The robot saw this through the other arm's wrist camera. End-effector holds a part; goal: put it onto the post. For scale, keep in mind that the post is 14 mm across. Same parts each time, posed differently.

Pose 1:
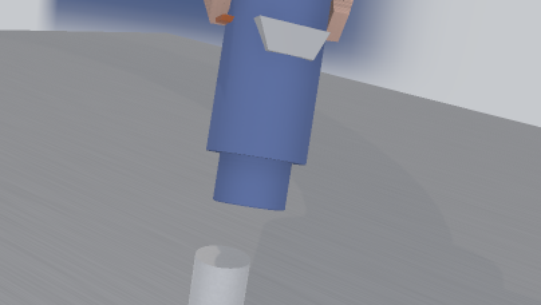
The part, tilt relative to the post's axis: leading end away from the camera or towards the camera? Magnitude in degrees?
towards, 17°
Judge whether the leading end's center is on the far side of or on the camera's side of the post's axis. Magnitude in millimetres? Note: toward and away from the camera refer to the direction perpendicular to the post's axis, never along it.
far side, 0.8 mm
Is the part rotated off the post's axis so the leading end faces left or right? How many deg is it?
0°
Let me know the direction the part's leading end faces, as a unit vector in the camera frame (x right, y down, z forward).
[-0.15, 0.99, -0.01]

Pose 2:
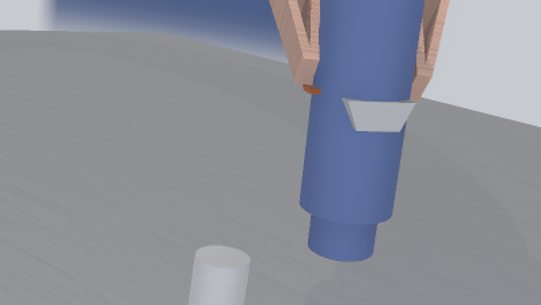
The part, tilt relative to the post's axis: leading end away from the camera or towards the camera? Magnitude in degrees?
away, 1°
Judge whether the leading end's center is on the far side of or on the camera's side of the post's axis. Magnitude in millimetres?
far side, 18.0 mm
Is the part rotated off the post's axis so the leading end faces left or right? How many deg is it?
right, 3°
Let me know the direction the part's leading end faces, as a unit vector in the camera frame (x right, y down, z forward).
[-0.10, 0.95, 0.28]

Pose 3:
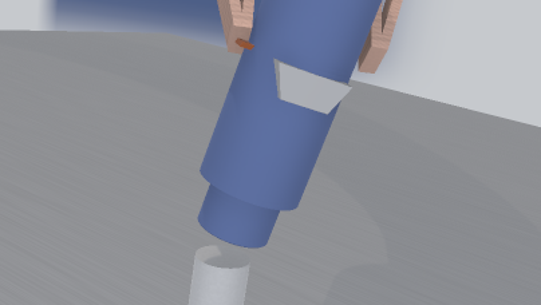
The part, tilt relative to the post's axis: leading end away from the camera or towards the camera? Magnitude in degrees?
towards, 1°
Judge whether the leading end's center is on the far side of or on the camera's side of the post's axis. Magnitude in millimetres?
camera's side, 4.0 mm
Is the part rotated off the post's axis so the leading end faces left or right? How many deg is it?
left, 12°
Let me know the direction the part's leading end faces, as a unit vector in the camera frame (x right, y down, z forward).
[-0.36, 0.90, 0.24]

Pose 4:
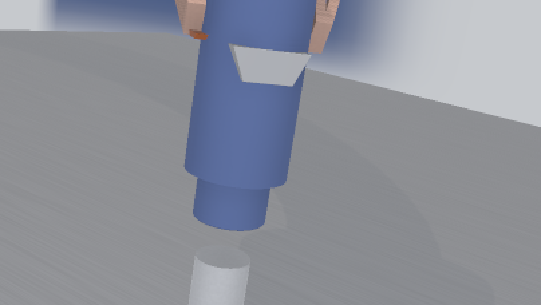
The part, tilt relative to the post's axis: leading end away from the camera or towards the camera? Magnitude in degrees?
0°
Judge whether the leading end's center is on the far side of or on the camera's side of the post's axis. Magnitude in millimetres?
0.0 mm
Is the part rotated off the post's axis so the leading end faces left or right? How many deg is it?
0°
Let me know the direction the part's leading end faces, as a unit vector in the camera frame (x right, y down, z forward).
[-0.16, 0.95, 0.27]
